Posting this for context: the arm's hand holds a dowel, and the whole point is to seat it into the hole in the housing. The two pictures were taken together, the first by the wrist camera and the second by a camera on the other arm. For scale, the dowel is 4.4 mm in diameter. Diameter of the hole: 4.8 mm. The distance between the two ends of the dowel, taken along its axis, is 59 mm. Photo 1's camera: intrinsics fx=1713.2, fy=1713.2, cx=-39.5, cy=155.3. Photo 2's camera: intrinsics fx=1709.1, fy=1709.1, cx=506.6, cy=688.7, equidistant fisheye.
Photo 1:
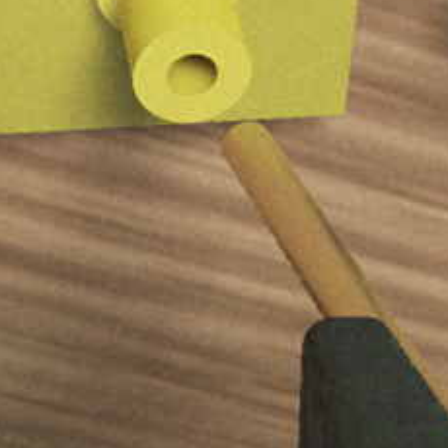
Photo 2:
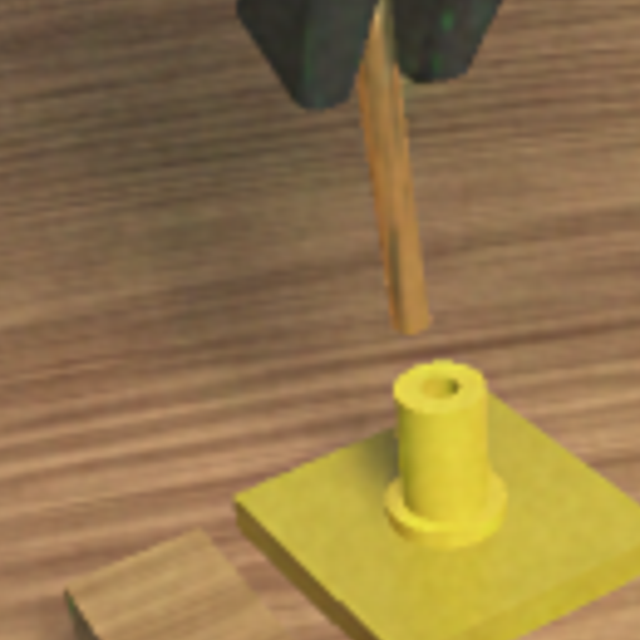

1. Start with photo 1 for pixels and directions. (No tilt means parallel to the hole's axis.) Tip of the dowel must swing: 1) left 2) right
2

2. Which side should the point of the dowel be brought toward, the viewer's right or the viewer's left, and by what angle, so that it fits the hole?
The viewer's right, 9.8°

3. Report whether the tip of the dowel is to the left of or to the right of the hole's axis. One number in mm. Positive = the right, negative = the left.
3

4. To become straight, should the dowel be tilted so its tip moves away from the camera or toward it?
It should be tilted so its tip moves toward the camera.

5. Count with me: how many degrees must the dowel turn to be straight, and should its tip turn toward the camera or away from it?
5.6 degrees, toward the camera.

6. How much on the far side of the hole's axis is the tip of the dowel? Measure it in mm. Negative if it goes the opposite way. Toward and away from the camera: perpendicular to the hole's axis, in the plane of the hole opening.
1
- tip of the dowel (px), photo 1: (245, 143)
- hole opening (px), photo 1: (192, 74)
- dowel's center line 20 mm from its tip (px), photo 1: (325, 267)
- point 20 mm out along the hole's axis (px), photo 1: (225, 213)
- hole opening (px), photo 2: (439, 387)
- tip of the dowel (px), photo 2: (410, 321)
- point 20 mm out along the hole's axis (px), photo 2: (431, 240)
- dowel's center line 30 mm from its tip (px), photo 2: (382, 110)
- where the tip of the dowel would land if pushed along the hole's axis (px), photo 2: (415, 395)
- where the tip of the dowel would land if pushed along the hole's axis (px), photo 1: (227, 75)

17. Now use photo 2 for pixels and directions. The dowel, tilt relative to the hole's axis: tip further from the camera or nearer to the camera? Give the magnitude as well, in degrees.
further, 11.0 degrees

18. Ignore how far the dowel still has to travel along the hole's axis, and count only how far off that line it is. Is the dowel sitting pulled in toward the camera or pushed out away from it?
Pulled in toward the camera, 1 mm.
